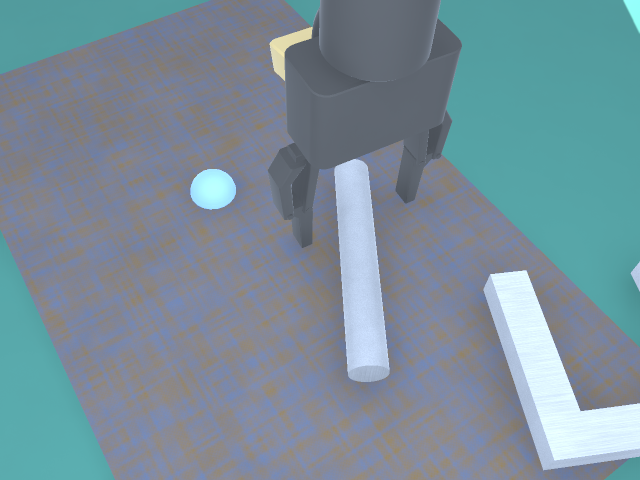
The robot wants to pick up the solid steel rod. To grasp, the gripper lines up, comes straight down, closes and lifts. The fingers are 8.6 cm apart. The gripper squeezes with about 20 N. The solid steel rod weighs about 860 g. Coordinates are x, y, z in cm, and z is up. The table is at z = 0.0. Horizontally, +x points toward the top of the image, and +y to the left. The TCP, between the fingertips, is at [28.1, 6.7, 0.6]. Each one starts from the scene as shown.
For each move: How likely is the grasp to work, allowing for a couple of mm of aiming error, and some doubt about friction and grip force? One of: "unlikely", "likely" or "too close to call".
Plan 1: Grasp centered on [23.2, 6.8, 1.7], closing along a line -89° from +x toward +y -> too close to call
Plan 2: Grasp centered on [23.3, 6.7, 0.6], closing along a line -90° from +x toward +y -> likely
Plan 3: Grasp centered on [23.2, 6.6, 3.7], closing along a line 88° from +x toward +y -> unlikely
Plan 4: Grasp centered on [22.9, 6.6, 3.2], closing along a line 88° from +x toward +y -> unlikely
